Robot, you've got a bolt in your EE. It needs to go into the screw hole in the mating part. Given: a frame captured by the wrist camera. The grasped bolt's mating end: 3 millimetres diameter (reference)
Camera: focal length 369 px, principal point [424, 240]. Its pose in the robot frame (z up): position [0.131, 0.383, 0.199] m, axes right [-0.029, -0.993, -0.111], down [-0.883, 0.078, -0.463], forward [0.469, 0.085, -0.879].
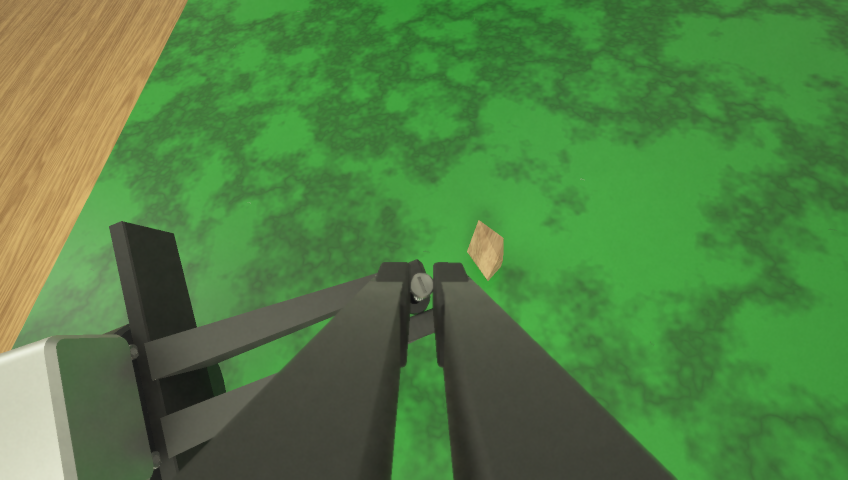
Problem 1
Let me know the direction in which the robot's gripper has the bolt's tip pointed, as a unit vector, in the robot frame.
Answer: [0.25, 0.14, -0.96]

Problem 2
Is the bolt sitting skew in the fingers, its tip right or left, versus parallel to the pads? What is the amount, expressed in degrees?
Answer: left, 2°

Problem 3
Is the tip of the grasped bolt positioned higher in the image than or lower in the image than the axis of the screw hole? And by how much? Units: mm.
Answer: higher, 0.4 mm

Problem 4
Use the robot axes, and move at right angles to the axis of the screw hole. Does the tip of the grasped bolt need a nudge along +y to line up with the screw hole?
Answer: yes

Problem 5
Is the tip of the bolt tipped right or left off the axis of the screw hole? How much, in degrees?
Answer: left, 2°

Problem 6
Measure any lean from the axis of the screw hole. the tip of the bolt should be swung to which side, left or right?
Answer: right

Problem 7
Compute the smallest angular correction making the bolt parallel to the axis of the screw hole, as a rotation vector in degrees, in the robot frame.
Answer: [-2, -1, -1]

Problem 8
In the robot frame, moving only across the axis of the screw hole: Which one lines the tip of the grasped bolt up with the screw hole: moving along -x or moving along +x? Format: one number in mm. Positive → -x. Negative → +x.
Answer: 0.3

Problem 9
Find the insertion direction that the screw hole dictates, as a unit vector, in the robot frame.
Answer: [0.27, 0.11, -0.96]
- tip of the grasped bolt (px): [419, 295]
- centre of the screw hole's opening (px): [414, 297]
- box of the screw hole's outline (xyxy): [407, 290, 421, 304]
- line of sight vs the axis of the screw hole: 4°
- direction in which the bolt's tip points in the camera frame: [-0.04, 0.24, 0.97]

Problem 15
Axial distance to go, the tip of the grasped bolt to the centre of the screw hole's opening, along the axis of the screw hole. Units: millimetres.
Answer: Unclear from nearly end-on: probably 0 to 3 mm. A look from the side would help.
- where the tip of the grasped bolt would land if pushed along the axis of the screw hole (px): [419, 295]
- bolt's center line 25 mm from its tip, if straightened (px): [418, 288]
